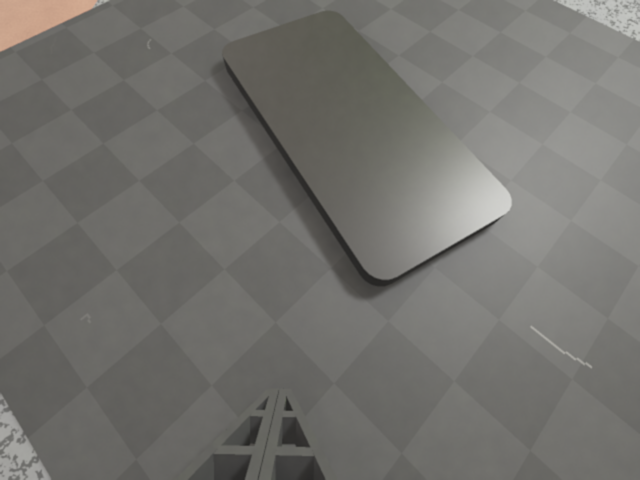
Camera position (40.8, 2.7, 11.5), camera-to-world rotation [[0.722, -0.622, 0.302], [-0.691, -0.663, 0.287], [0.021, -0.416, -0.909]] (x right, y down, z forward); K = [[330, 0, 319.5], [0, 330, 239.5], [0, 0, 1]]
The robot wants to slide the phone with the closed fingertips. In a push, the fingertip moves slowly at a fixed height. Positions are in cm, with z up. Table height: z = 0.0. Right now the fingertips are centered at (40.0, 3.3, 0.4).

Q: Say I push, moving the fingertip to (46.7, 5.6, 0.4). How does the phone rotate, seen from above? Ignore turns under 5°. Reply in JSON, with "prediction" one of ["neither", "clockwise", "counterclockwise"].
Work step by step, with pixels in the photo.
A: The push goes from (279, 396) to (371, 215).
In the photo, it goes mostly up.
The center of mass is at (349, 123).
The push's line passes right of the center of mass.
Pushing up, right of the center of mass, turns it counterclockwise.
Answer: {"prediction": "counterclockwise"}

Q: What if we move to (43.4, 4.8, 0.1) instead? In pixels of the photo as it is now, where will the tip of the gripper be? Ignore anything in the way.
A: (325, 288)
